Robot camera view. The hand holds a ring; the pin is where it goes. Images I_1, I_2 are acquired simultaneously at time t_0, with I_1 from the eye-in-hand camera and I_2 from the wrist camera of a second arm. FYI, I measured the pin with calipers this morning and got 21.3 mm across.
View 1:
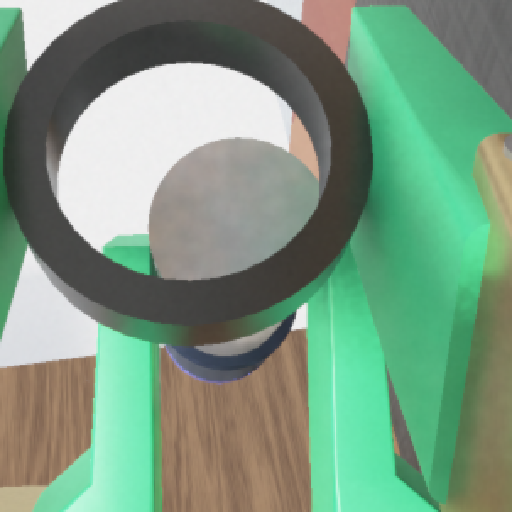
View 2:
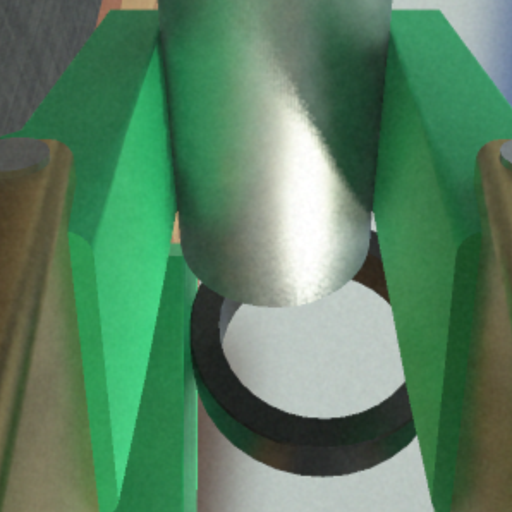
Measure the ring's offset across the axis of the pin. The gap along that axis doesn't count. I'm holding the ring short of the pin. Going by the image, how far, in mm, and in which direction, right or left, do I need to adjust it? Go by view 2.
5.7 mm, left
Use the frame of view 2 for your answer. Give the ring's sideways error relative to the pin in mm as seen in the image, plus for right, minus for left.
+5.7 mm
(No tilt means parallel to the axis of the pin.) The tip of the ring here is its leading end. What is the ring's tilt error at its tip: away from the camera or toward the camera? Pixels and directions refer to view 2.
The tip is off by 8° toward the camera.
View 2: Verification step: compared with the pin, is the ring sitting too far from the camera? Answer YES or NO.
YES
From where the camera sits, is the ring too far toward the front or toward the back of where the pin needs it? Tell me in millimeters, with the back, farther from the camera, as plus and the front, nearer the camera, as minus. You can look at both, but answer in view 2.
+1.6 mm
